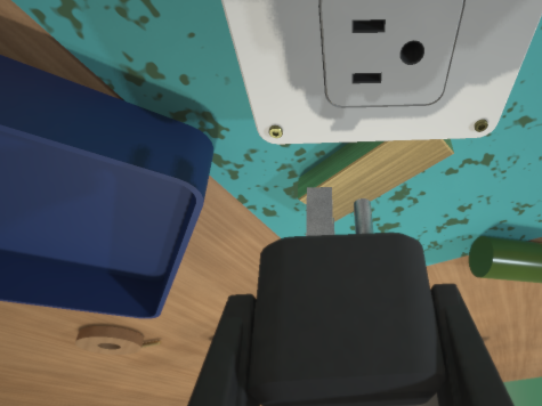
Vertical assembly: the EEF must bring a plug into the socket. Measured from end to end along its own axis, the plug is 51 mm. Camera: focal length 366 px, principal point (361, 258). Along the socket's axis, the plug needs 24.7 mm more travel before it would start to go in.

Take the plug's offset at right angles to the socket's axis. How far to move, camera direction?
24.9 mm toward the camera.
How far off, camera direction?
24.9 mm too far from the camera.
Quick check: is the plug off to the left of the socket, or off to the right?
It's off to the left.
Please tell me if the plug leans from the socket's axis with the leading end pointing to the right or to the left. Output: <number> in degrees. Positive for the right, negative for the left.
0
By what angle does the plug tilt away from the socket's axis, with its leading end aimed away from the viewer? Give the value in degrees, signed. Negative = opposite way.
0
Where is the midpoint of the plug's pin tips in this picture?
(340, 203)
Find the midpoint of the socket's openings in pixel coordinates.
(388, 53)
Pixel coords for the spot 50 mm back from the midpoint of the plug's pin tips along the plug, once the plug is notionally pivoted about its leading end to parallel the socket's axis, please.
(349, 397)
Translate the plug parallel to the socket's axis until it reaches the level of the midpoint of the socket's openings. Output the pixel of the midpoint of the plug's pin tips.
(337, 140)
